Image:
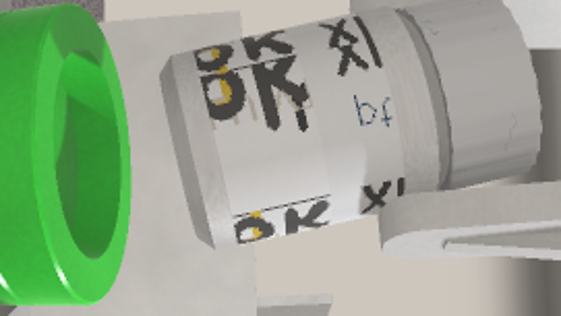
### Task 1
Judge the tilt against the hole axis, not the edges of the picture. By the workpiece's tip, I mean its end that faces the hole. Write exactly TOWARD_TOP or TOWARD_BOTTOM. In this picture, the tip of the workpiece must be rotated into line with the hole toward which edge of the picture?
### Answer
TOWARD_TOP
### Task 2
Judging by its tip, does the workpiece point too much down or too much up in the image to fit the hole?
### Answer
down
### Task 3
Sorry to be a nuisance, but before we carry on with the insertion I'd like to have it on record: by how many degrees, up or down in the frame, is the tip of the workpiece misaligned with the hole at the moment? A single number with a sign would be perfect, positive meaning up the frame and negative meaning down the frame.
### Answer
-9°
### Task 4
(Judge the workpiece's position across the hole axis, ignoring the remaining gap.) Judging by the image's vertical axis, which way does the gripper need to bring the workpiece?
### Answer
Up
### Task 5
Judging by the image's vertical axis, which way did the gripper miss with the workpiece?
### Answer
Down
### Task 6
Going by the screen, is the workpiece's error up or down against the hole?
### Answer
The error is down on the screen.
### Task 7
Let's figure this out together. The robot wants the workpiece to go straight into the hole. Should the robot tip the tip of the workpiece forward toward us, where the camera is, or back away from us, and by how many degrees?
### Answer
Back away from us, 10 degrees.
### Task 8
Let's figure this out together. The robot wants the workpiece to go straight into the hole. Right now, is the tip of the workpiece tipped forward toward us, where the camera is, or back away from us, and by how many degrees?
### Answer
Forward toward us, 10 degrees.
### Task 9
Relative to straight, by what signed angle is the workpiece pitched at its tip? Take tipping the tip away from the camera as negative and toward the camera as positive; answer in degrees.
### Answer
+10°
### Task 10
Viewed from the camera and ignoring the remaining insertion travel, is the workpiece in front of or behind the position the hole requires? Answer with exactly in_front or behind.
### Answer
behind
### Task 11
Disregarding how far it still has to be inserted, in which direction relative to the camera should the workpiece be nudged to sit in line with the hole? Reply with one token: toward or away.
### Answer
toward
